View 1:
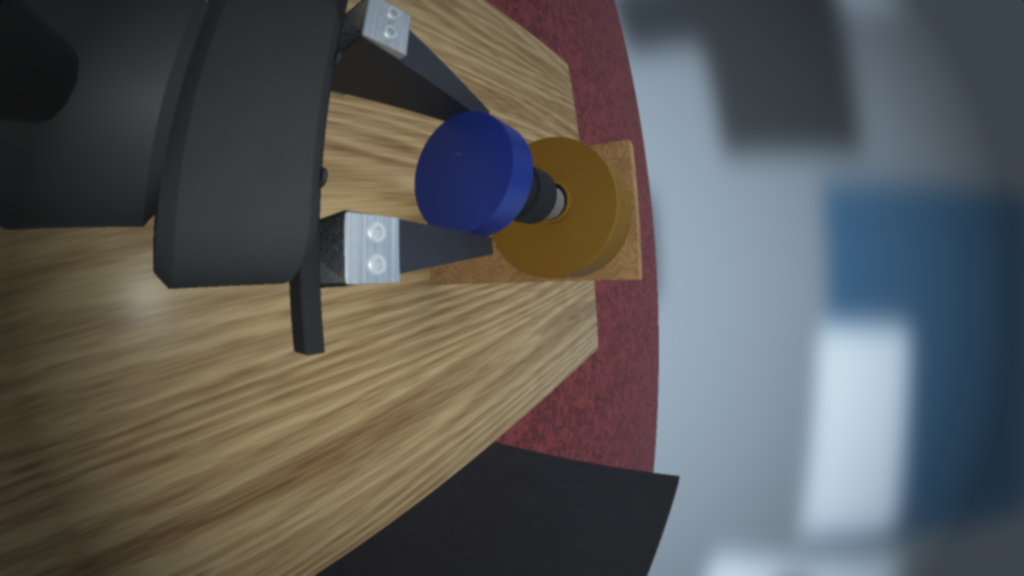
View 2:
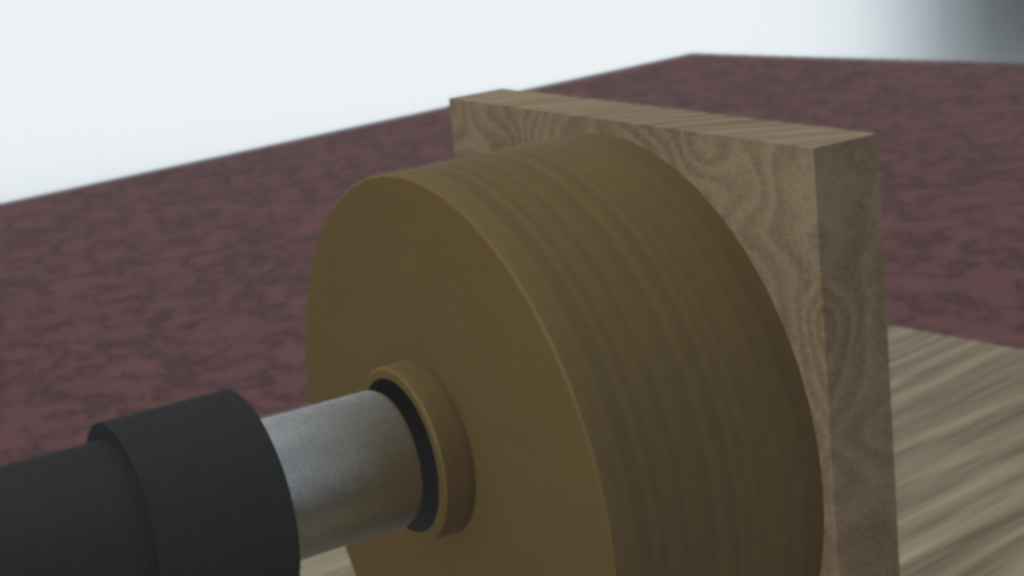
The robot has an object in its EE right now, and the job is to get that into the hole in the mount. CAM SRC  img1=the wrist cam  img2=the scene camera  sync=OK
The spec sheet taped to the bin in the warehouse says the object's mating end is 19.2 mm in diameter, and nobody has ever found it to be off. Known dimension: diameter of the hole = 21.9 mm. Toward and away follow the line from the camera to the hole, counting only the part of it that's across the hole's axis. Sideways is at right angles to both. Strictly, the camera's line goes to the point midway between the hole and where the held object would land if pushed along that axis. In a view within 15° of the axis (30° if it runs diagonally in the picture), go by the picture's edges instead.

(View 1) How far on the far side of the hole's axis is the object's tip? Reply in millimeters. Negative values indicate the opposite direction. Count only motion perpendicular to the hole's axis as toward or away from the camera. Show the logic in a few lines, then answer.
View 1: tip at [549, 202], hole at [549, 200]
View 2: tip at [389, 457], hole at [399, 455]
Let g be the gap along the axis, d the offset away from view 1's camera, and s the offset downward in view 1
s ≈ 1.1 mm
In view 1 it looks -0.2 mm out along the axis: 0.48 g + 0.88 d = -0.2
In view 2 it looks 1.4 mm out along the axis: 0.92 g + 0.29 d - 0.27 s = 1.4
Solving: g = 2.3 mm, d = -1.5 mm
Final answer: -1.5
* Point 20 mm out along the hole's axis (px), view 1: [532, 194]
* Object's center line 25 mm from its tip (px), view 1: [526, 194]
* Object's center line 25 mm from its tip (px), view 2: [217, 508]
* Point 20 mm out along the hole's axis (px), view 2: [266, 495]
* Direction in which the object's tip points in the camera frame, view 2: [0.85, -0.21, 0.48]
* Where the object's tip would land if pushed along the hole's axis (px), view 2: [404, 452]
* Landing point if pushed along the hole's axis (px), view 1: [551, 203]
